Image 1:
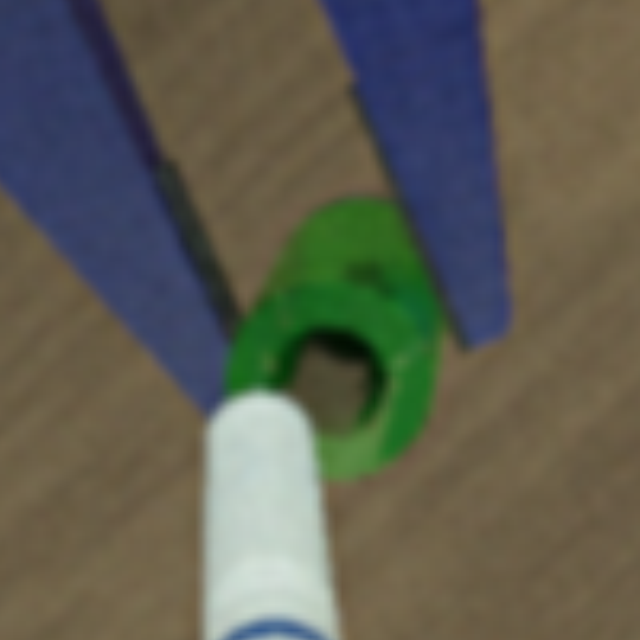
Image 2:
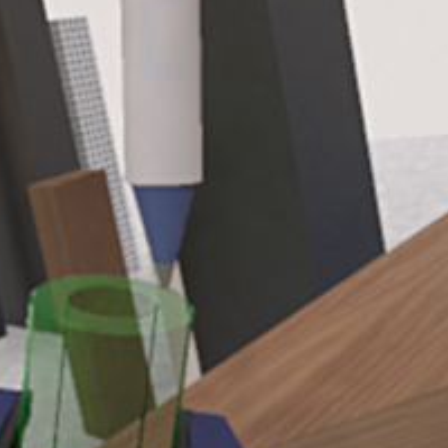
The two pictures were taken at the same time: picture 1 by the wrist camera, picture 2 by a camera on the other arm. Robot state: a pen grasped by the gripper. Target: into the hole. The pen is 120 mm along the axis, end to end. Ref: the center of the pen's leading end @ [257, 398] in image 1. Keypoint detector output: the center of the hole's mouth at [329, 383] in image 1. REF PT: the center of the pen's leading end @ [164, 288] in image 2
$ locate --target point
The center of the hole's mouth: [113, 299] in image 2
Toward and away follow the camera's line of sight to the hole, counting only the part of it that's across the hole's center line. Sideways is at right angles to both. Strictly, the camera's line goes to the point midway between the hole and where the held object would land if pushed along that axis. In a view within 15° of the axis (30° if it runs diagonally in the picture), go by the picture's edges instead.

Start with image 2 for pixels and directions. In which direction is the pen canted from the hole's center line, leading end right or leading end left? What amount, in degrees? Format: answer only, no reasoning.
right, 7.5 deg
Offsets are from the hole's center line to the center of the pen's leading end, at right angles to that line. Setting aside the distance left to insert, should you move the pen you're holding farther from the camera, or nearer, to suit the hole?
Farther
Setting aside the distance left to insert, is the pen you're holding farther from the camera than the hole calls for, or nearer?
Nearer
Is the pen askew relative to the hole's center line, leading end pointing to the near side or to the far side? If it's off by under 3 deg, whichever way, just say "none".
near side
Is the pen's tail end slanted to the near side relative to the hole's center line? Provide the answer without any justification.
no
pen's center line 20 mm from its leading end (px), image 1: [261, 474]
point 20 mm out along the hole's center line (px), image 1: [303, 454]
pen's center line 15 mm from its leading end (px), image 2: [162, 159]
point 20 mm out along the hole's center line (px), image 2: [131, 133]
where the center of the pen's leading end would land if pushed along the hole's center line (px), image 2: [162, 311]
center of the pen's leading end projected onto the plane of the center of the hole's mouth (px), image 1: [261, 389]
